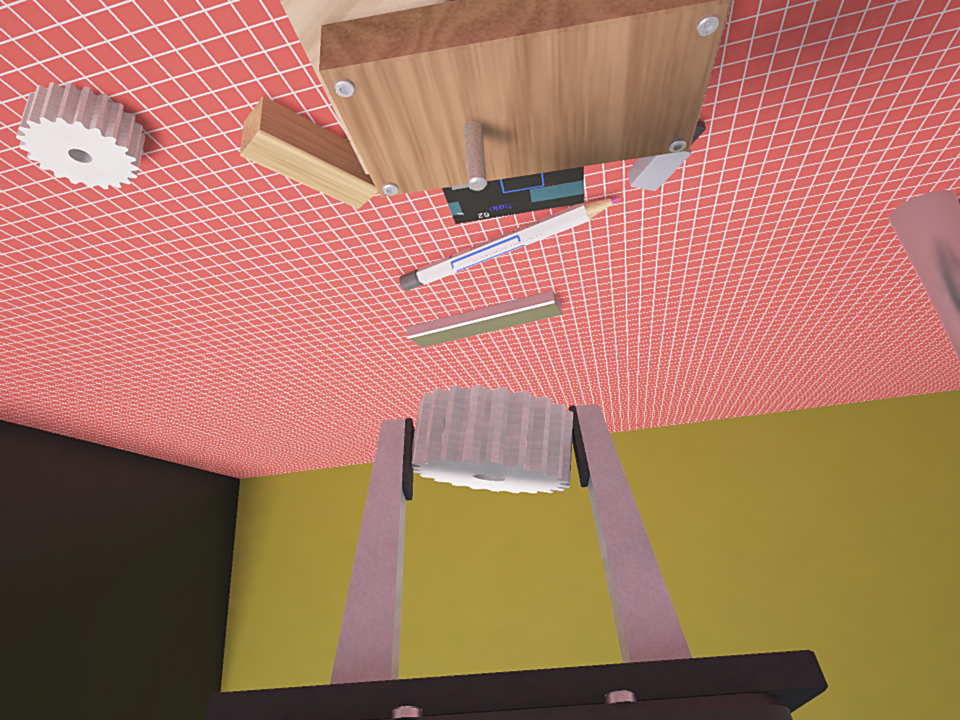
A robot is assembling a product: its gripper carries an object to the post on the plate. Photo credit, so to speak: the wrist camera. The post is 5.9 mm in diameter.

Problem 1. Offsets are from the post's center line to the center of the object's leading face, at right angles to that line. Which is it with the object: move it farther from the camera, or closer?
Move it farther from the camera, 1.4 mm.
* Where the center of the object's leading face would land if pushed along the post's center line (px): (477, 182)
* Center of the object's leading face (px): (496, 411)
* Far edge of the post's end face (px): (478, 190)
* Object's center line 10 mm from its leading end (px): (491, 450)
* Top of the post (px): (477, 185)
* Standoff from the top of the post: 71.5 mm
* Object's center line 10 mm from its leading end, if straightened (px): (499, 450)
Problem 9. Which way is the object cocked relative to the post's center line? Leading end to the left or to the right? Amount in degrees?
10 degrees right
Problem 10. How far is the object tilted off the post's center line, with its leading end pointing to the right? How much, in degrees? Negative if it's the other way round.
10
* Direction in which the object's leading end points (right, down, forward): [0.11, -0.92, 0.37]
